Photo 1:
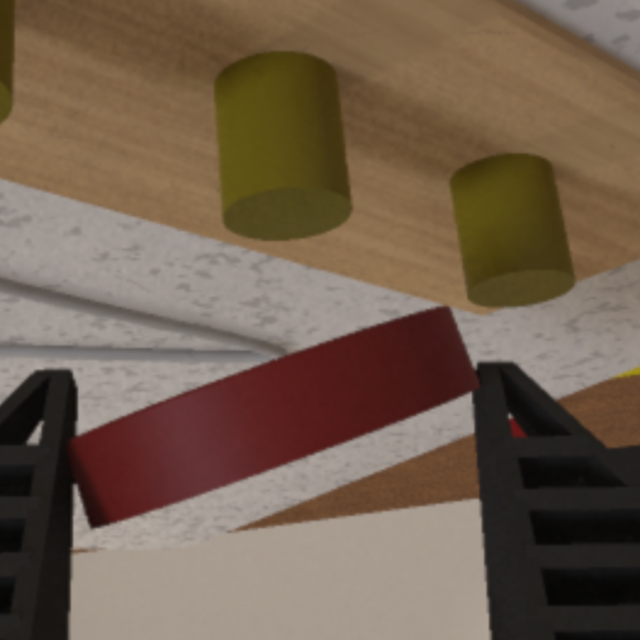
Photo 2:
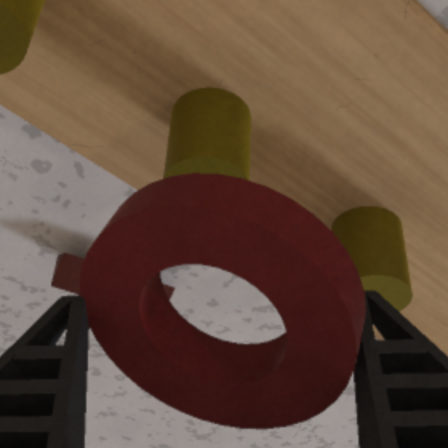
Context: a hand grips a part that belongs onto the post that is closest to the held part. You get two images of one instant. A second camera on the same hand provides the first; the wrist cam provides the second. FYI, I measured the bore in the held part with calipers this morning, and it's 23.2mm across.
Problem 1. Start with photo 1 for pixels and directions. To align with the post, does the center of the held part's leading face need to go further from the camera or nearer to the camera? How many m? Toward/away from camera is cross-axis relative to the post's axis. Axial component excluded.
Further, 0.0024 m
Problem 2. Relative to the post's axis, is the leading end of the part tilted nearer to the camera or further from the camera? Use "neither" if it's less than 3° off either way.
Nearer
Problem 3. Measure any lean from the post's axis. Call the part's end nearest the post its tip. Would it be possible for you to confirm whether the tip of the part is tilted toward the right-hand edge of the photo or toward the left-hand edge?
It is tilted toward the left-hand edge.
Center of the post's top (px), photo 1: (287, 215)
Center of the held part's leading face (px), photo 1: (258, 375)
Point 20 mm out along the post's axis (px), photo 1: (302, 383)
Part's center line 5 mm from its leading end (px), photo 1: (274, 420)
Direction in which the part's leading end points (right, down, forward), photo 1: [-0.33, -0.92, 0.20]
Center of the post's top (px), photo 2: (205, 187)
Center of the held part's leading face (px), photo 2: (228, 288)
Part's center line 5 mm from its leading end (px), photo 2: (219, 309)
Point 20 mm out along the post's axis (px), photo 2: (198, 282)
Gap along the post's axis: 0.0194 m
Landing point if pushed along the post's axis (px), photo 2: (232, 196)
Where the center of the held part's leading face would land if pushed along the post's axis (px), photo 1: (246, 210)
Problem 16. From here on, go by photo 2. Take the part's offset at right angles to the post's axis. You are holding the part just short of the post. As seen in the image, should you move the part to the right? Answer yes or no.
No
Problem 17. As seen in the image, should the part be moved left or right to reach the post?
Left
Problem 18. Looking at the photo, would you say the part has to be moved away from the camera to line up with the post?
No
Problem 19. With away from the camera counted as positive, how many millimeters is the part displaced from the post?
2.1 mm
